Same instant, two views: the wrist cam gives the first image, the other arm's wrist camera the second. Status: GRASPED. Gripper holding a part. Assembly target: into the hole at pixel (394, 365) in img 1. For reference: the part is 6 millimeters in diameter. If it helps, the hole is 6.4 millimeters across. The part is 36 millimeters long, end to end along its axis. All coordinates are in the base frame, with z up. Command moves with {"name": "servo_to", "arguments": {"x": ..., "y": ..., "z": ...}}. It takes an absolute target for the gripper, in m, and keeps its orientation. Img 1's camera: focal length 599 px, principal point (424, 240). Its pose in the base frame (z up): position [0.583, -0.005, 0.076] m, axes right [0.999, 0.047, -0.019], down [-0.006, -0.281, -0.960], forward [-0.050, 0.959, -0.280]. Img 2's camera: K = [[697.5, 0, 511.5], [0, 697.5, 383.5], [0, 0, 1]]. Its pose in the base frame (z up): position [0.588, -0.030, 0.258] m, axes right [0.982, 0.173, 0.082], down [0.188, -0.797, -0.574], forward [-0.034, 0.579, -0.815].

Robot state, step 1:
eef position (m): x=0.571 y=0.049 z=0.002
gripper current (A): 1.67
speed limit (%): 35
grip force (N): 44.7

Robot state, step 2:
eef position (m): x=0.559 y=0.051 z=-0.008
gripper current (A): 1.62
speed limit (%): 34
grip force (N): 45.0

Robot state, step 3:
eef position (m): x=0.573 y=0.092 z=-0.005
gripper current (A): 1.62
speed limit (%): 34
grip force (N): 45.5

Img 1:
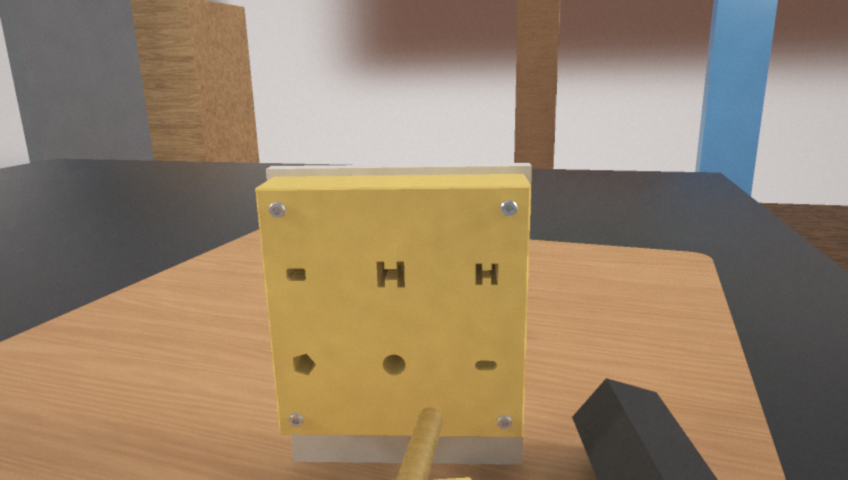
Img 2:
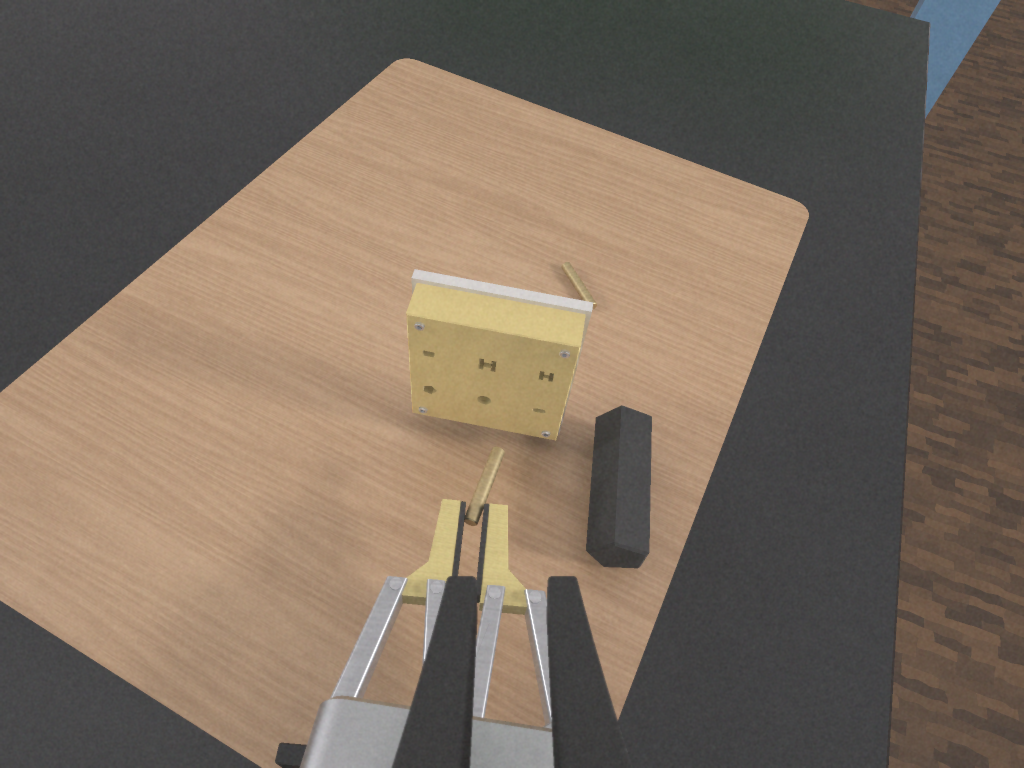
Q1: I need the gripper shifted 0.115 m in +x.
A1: {"name": "servo_to", "arguments": {"x": 0.688, "y": 0.092, "z": -0.005}}
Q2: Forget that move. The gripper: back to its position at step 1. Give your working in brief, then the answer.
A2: Now at x=0.573 y=0.092 z=-0.005
Move by x=-0.002 y=-0.043 z=0.007
x: 0.573 - 0.002 = 0.571
y: 0.092 - 0.043 = 0.049
z: -0.005 + 0.007 = 0.002
Answer: {"name": "servo_to", "arguments": {"x": 0.571, "y": 0.049, "z": 0.002}}
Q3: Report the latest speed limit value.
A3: 34%
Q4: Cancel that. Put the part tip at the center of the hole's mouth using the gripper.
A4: {"name": "servo_to", "arguments": {"x": 0.562, "y": 0.115, "z": -0.003}}
